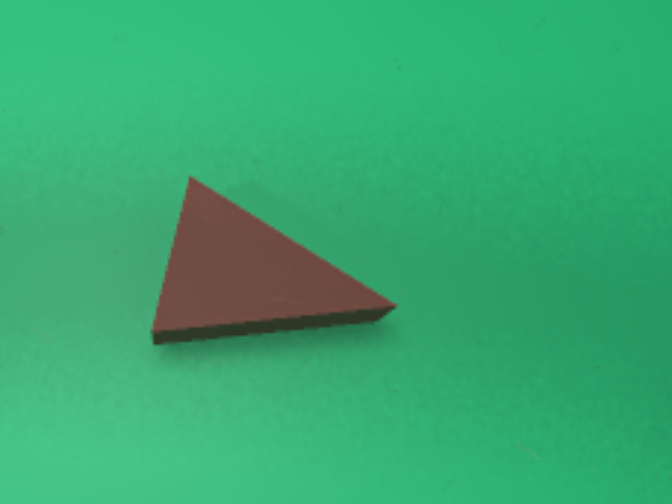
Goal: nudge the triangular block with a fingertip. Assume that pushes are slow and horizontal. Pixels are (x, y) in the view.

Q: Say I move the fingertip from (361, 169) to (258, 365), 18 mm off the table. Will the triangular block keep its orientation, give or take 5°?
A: No.

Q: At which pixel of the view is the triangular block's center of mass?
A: (242, 280)
